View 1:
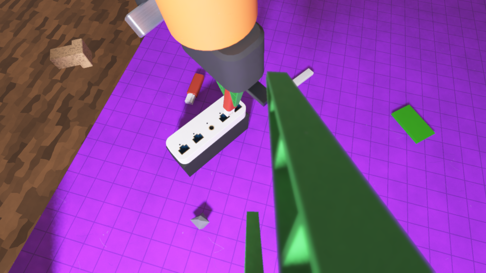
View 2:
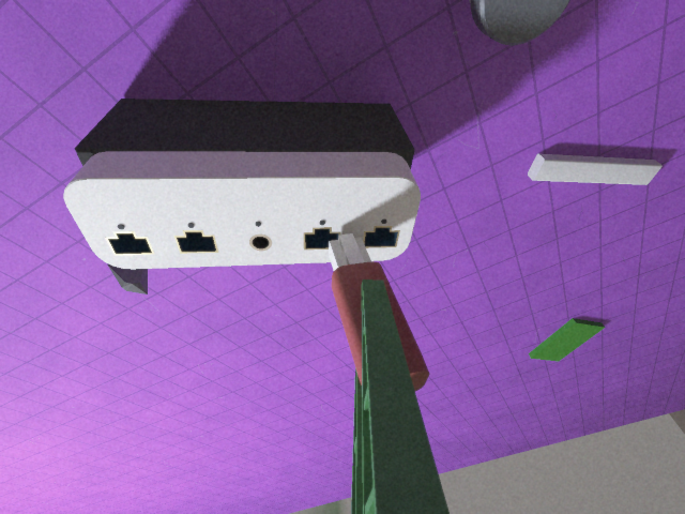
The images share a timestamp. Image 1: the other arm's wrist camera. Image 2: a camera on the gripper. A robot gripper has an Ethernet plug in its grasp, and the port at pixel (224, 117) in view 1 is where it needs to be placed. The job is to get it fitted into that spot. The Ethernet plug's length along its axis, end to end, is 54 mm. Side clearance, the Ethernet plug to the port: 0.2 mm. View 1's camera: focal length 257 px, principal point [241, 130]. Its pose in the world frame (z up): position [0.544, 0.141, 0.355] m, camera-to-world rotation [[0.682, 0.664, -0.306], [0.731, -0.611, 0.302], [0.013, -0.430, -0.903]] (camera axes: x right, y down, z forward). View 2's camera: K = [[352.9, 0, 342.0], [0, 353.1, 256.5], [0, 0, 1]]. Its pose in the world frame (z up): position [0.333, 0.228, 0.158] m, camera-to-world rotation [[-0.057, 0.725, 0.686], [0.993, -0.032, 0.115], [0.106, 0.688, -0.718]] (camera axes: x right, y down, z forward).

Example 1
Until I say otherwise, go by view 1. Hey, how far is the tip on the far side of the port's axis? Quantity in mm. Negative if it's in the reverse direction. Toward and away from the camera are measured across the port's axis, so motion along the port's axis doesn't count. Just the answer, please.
+5
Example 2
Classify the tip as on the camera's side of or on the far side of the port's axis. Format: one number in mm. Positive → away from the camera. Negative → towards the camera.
+5
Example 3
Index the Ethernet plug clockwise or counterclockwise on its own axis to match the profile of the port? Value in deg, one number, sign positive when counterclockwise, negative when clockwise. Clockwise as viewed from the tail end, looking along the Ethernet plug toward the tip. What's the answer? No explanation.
+0.3
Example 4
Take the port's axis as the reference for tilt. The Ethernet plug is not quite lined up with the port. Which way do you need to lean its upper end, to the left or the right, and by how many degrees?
To the left, 7.2°
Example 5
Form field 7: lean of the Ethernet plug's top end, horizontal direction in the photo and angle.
Right, 7.2°
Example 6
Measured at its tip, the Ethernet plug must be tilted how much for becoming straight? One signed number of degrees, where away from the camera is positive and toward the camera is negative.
+4.3°
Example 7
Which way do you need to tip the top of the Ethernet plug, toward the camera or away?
toward
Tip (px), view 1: [228, 113]
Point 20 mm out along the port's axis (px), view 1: [223, 109]
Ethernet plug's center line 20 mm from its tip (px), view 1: [230, 103]
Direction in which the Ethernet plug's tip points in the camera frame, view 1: [-0.13, 0.50, 0.85]
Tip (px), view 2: [344, 245]
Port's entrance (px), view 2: [321, 241]
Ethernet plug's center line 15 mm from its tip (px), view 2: [355, 275]
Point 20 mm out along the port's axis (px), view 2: [325, 282]
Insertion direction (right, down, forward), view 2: [-0.11, -0.69, 0.72]
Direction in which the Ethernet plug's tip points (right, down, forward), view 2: [-0.25, -0.69, 0.68]
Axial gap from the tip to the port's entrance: 3 mm
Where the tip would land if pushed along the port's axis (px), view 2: [343, 240]
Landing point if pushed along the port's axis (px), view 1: [229, 114]
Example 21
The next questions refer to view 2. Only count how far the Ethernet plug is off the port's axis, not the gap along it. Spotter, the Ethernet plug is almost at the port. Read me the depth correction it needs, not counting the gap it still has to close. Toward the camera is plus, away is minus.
+1 mm
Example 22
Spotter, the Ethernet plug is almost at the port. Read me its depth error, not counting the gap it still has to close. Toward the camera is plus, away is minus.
-1 mm
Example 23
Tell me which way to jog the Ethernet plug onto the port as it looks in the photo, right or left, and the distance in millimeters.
Left, 8 millimeters
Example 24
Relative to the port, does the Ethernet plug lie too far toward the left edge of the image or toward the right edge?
It lies too far toward the right edge.
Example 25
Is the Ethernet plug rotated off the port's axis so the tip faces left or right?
Left
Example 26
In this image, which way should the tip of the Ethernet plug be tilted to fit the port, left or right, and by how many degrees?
Right, 8.1 degrees
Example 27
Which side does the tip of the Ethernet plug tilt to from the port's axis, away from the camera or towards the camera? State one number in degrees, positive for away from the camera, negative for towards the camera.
-2.1
